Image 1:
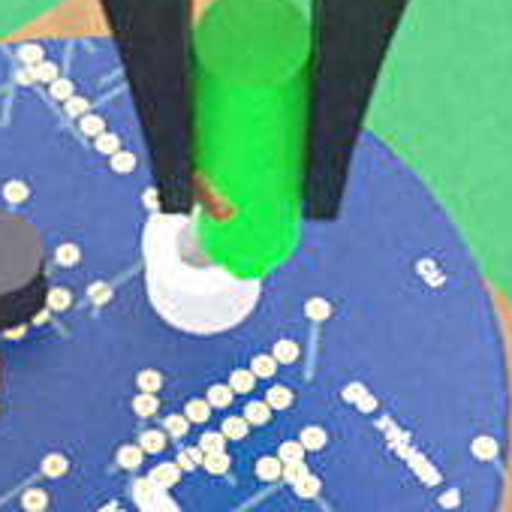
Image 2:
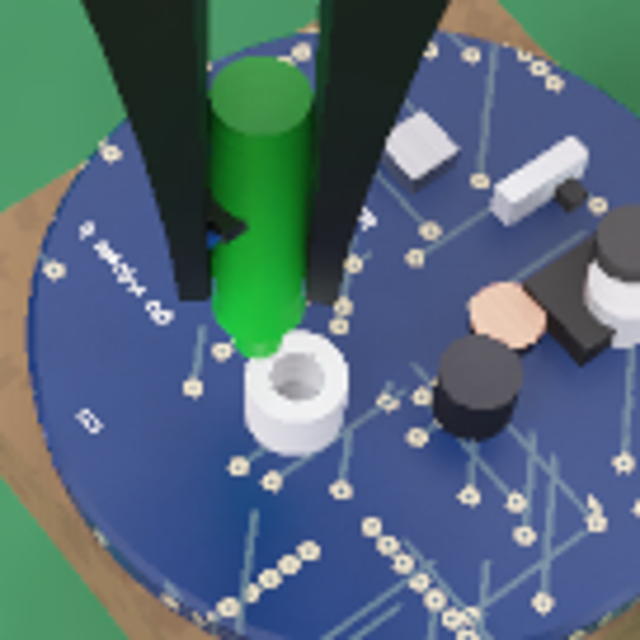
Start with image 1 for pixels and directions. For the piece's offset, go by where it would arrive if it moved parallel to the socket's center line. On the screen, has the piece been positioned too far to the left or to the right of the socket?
It has been positioned too far to the right.
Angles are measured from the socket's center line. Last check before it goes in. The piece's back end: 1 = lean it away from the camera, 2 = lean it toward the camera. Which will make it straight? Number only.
1
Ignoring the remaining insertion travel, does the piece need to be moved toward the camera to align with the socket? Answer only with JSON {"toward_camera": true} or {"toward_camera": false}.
{"toward_camera": false}
